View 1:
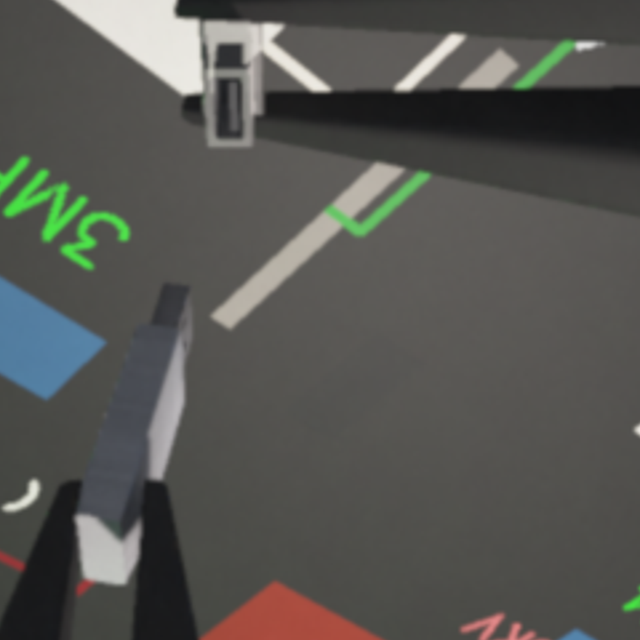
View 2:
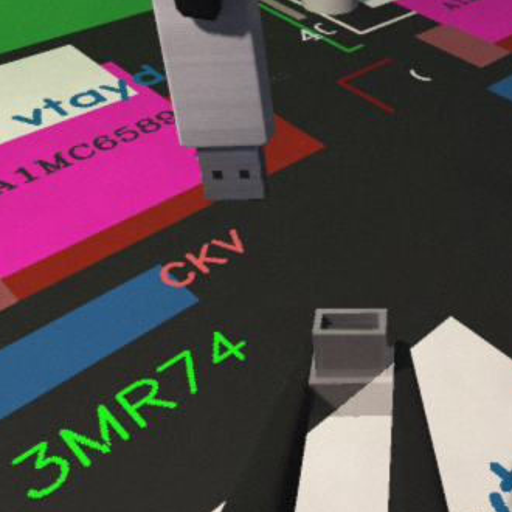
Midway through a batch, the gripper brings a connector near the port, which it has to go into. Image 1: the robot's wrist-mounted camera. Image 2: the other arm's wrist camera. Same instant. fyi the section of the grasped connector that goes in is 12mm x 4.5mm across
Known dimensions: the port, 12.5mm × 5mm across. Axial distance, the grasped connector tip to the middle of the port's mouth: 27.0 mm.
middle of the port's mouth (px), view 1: [228, 109]
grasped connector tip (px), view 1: [178, 309]
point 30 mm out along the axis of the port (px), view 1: [220, 211]
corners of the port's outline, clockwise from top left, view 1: [212, 77], [241, 76], [244, 139], [215, 140]
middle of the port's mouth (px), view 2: [350, 321]
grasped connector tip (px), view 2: [238, 195]
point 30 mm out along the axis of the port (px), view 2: [344, 206]
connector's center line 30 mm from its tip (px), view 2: [214, 50]
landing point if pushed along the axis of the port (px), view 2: [253, 296]
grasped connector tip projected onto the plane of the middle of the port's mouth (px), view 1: [189, 213]

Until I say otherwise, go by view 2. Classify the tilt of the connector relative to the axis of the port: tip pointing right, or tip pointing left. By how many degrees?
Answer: right, 2°

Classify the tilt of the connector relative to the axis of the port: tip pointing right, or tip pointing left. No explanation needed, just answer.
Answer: right

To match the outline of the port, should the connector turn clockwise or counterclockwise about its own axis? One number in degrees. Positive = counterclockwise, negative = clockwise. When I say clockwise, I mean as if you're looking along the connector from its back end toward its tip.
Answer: 3

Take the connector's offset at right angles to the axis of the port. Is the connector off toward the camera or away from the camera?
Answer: away from the camera

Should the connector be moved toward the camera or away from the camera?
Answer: toward the camera

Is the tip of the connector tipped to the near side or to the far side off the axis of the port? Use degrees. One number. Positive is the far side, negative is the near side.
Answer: -9

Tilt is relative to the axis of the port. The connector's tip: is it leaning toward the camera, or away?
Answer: toward

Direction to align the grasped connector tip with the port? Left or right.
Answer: right

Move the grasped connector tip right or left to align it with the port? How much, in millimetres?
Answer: right, 20.0 mm
